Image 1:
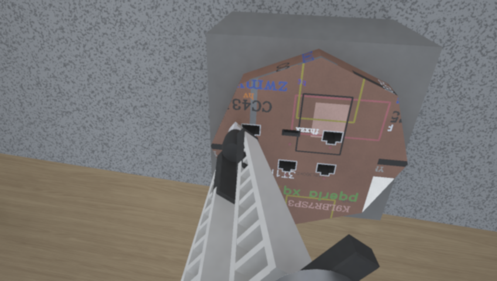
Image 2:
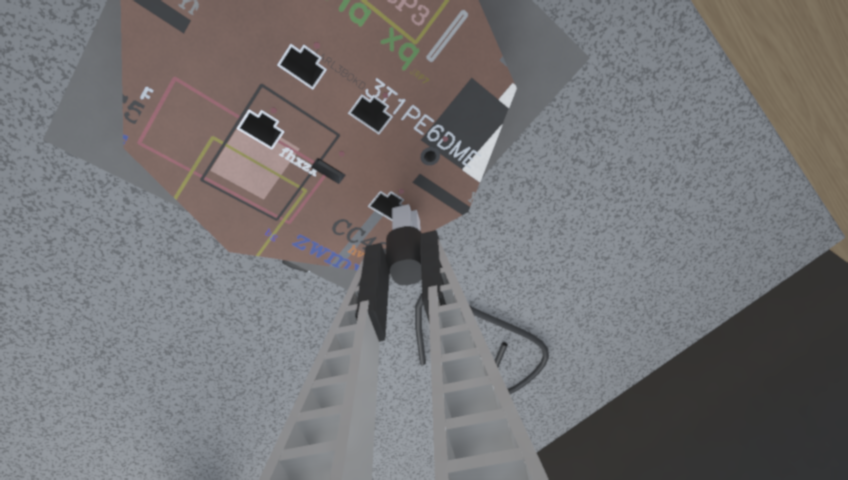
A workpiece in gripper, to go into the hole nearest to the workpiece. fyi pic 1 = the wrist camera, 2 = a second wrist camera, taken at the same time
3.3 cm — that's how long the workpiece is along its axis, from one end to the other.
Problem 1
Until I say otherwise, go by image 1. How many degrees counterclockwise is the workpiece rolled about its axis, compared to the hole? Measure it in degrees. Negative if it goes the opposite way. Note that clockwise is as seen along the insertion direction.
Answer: -37
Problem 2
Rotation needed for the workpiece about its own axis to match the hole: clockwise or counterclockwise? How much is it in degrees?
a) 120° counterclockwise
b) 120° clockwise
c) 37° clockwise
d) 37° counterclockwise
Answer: d
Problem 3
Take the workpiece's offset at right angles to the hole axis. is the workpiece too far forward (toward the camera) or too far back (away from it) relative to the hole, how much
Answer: too far back, 2.1 mm
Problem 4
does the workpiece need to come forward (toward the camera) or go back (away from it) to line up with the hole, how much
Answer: forward, 2.1 mm
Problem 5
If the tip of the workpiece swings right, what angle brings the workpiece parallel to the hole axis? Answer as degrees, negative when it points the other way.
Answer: 1
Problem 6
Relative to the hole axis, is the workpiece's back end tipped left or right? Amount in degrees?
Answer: Right, 1°
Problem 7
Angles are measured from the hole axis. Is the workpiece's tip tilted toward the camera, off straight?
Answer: No.
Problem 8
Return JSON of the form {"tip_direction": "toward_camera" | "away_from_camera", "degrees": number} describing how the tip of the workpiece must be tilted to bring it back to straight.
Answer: {"tip_direction": "toward_camera", "degrees": 6}
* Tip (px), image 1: (239, 130)
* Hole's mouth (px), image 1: (250, 129)
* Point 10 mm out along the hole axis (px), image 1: (249, 136)
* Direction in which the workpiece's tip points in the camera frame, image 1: [0.08, -0.43, 0.90]
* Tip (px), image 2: (404, 217)
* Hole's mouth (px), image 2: (387, 207)
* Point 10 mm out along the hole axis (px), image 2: (390, 220)
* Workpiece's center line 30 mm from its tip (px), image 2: (406, 267)
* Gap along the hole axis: 1.6 mm
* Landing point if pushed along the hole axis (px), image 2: (404, 215)
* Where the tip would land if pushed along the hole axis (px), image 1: (239, 129)
